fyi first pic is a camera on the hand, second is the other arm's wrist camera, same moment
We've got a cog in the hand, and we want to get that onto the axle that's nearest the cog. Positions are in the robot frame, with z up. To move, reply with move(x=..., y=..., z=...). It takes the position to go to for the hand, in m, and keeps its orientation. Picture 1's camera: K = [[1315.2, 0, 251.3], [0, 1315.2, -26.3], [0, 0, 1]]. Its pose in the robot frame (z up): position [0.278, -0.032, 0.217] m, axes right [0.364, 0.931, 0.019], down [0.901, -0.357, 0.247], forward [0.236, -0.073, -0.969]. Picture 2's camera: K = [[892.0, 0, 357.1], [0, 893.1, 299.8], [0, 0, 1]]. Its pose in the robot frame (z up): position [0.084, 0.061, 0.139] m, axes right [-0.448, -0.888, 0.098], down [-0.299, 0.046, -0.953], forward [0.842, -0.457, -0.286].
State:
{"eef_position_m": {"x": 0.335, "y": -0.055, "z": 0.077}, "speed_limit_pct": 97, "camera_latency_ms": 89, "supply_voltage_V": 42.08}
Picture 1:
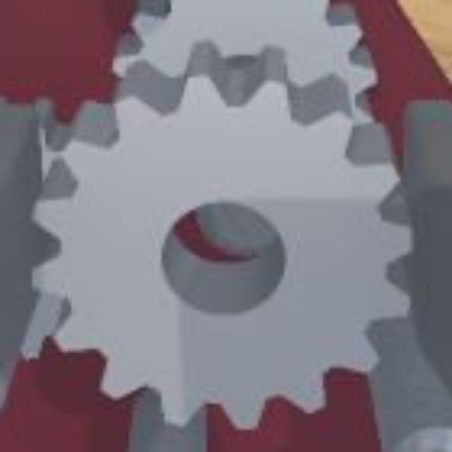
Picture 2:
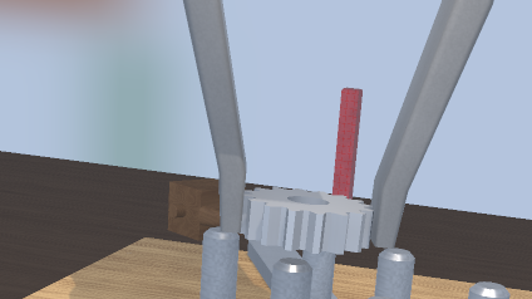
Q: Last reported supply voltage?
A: 42.08 V
